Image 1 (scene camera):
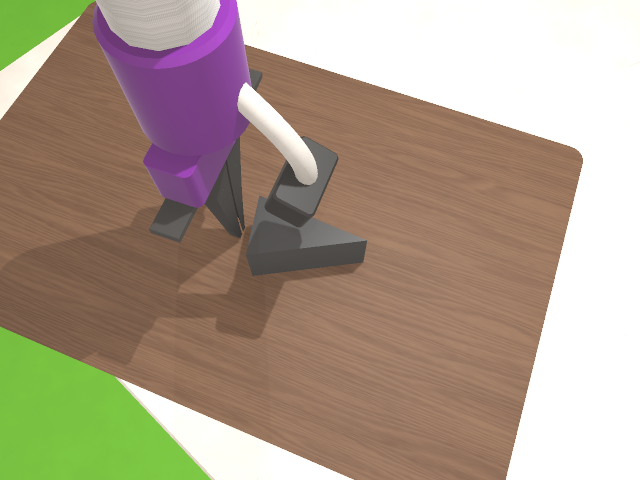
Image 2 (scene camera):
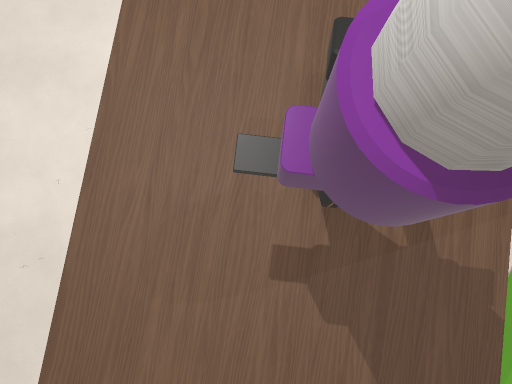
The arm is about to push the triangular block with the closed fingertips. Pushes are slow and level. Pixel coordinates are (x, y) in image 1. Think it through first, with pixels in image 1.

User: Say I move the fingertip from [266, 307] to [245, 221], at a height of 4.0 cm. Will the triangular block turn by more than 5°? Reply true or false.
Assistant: Center of mass: [292, 241]
Looking along the push, its line passes 3.2 cm left of the center of mass.
Pushing on the left turns it clockwise.
Answer: true
